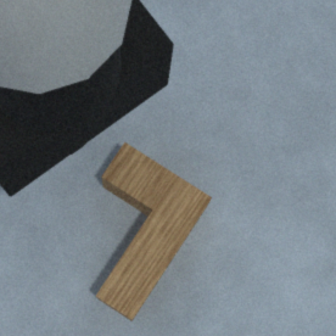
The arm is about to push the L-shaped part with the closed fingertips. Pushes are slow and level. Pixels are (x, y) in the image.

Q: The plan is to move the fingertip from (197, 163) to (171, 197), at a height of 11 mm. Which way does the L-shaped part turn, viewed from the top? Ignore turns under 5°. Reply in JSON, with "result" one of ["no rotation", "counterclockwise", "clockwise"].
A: {"result": "no rotation"}
